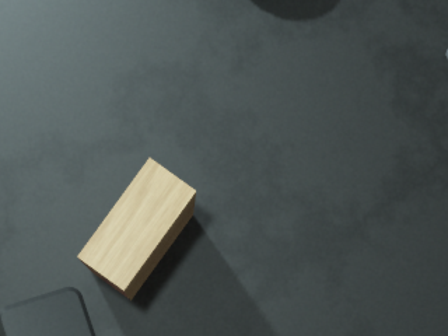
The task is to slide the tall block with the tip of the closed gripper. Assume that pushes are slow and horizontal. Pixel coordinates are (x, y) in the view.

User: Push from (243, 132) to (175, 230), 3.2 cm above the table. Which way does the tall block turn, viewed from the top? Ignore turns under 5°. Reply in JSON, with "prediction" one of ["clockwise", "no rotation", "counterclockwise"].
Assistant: {"prediction": "clockwise"}
